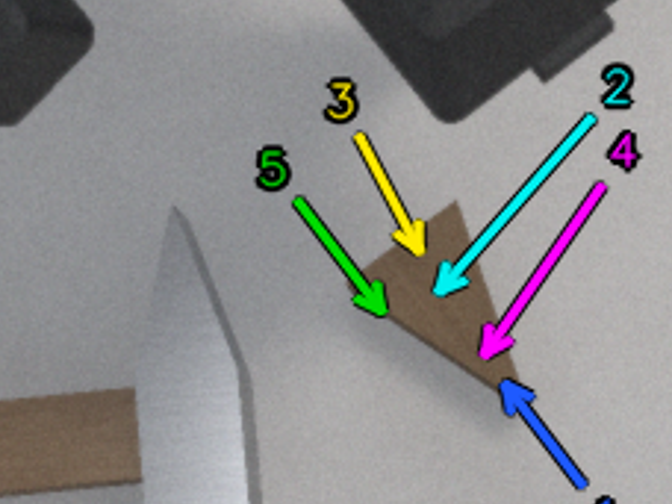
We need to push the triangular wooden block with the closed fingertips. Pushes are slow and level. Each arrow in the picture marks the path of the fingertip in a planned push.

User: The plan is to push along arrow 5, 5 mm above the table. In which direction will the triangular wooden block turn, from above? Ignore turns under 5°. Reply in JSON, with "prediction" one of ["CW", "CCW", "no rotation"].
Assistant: {"prediction": "CCW"}
